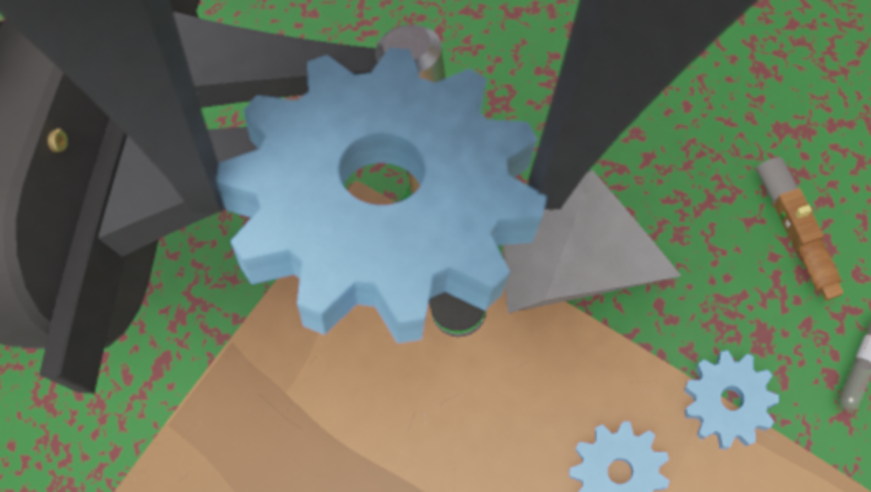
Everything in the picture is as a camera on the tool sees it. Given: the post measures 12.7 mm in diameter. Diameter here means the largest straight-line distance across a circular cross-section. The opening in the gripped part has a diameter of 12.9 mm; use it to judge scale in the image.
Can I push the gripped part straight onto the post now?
No. Tilt the gripped part's back end 10° to the left, pivoting on its leading end. Move the gripped part 10.6 mm to the right and 35.0 mm further from the camera. Then slide it straight on.

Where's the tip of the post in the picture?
(406, 42)

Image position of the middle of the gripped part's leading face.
(381, 196)

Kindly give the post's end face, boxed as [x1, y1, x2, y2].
[382, 25, 430, 61]

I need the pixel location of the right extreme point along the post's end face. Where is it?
(430, 37)

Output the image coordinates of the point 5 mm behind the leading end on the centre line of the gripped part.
(381, 179)

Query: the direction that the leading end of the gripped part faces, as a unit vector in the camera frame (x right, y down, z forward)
[0.01, 0.43, 0.90]

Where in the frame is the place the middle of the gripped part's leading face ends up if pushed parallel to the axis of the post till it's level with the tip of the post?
(387, 213)

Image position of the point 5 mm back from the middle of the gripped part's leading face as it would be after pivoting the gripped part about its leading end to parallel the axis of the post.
(376, 180)
